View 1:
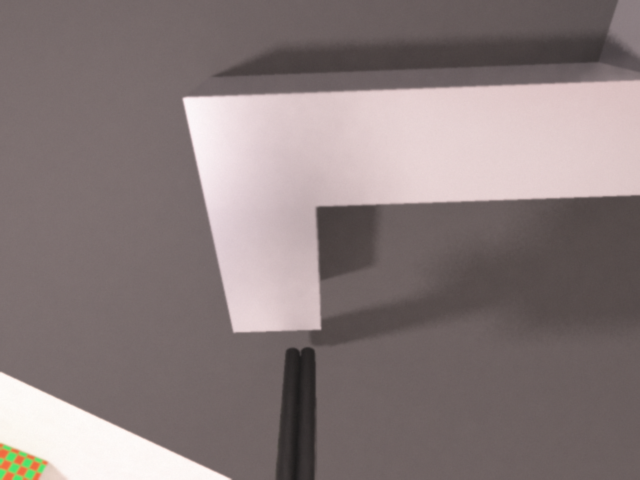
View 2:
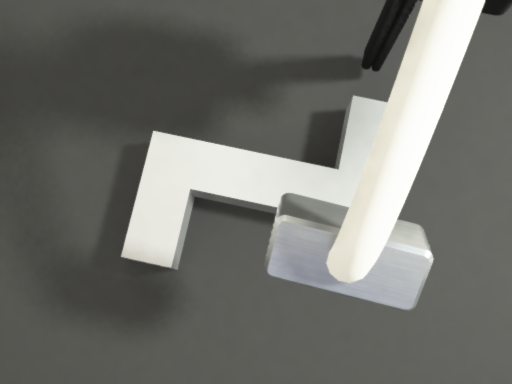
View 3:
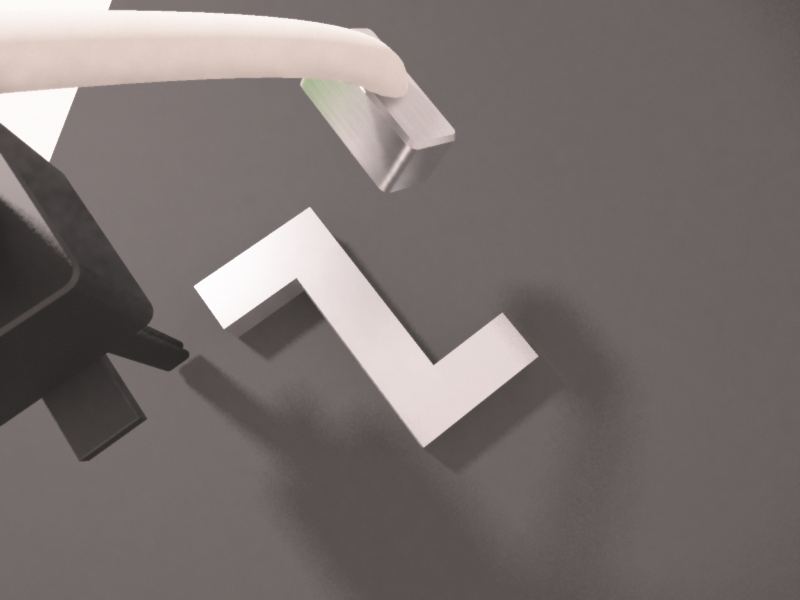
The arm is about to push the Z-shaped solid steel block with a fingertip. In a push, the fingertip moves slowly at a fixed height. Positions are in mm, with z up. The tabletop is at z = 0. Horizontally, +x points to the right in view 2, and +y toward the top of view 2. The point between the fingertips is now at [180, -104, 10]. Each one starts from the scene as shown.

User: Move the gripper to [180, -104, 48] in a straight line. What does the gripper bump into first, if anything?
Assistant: Nothing

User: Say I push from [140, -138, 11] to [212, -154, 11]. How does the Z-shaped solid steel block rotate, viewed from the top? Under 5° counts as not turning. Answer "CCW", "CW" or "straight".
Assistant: CW

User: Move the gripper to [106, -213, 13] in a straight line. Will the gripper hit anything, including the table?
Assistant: Yes.
